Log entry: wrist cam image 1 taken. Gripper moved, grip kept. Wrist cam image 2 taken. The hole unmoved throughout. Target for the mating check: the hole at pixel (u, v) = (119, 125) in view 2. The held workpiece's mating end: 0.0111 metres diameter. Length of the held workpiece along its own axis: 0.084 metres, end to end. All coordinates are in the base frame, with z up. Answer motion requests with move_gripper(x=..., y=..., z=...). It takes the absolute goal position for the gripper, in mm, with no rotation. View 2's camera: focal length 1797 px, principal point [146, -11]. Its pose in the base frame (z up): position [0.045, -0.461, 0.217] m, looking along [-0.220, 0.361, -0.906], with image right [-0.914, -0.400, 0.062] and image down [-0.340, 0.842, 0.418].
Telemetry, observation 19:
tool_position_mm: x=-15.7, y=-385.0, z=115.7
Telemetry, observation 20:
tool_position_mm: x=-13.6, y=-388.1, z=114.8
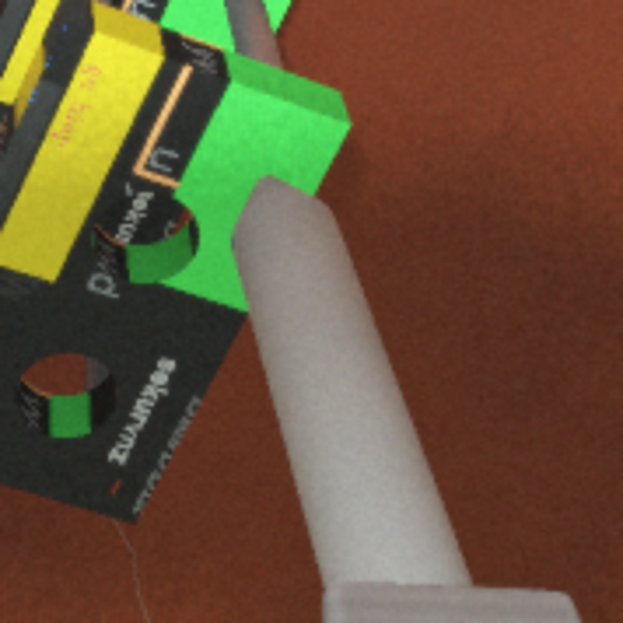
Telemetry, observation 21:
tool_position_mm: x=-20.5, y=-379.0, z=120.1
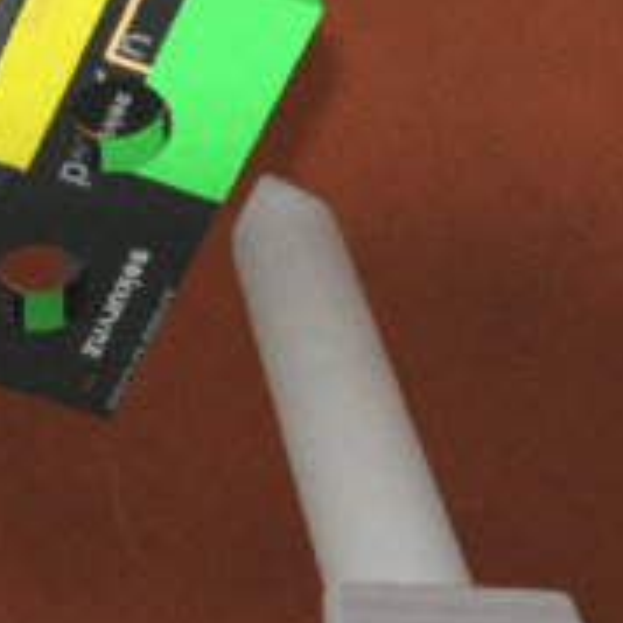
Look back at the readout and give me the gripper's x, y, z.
x=-20.5, y=-379.0, z=120.1

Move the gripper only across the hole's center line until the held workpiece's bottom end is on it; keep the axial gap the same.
move_gripper(x=-4.6, y=-376.5, z=120.1)
